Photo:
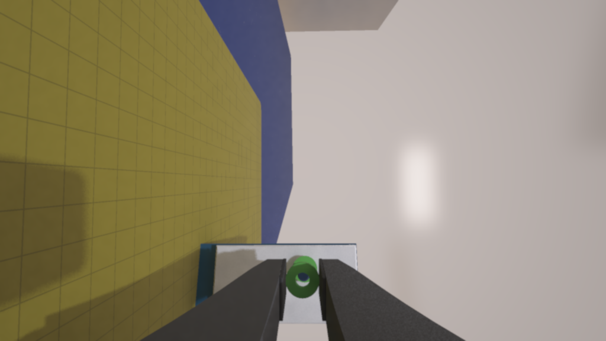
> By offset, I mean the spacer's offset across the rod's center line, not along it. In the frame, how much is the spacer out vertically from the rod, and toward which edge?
0.8 mm, toward the bottom edge
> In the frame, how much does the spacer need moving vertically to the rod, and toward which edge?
0.8 mm, toward the top edge
